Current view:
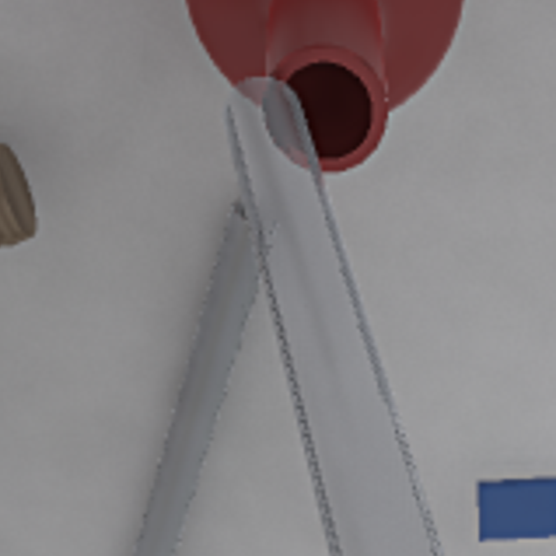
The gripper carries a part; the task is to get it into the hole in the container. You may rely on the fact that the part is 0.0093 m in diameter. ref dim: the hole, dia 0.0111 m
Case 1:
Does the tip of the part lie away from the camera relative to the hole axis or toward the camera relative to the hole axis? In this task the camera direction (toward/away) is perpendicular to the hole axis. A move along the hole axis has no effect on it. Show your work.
Leading end at (262, 117), hole at (325, 111)
Gap along the axis ≈ 1.0 mm
Pushed straight in, it lands at (262, 113)
Its miss has a component of 7.6 px away from the camera
Scale that way ≈ 8.81 px/mm
Offset = 7.6 / 8.81 = 0.9 mm
So: Away
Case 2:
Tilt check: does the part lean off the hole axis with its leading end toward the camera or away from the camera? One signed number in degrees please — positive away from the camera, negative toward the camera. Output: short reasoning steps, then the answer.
If it were straight, the part would be seen about 21° from end-on
It's seen about 26° from end-on
Its tail end leans 26 - 21 = 5° away from the camera, so its leading end points toward the camera
So: -5
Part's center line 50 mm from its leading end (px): (332, 364)
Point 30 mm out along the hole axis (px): (326, 224)
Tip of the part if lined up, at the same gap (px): (325, 115)
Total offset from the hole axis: 7.4 mm
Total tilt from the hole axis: 10 degrees
